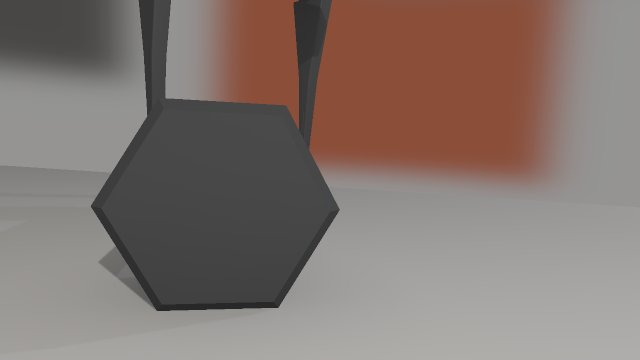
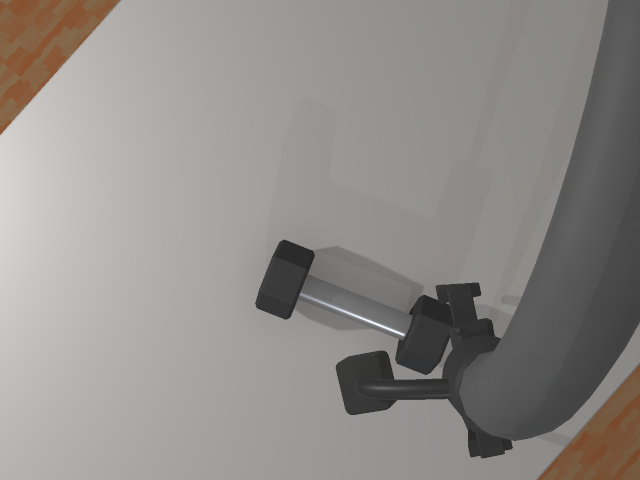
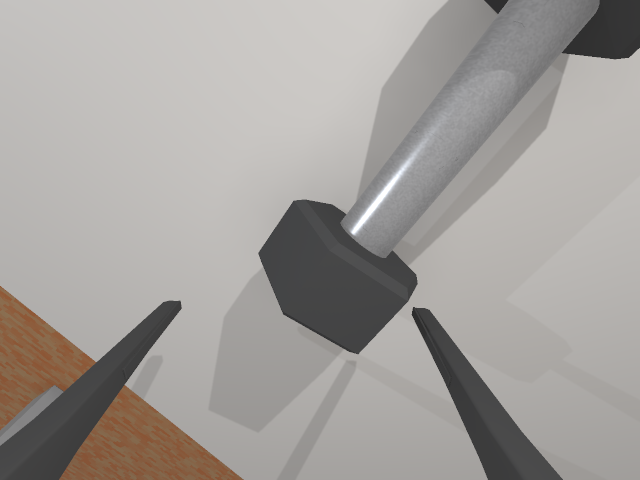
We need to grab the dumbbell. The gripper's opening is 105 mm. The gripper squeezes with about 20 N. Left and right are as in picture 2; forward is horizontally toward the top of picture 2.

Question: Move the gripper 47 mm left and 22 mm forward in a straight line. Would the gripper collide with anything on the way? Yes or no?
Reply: No
